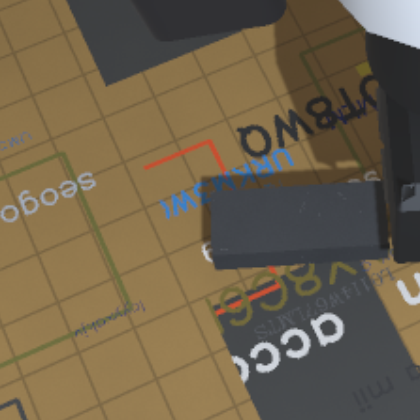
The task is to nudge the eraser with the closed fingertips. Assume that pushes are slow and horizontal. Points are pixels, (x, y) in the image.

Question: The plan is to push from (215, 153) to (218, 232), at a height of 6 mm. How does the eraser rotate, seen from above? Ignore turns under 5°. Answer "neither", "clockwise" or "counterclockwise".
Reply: counterclockwise
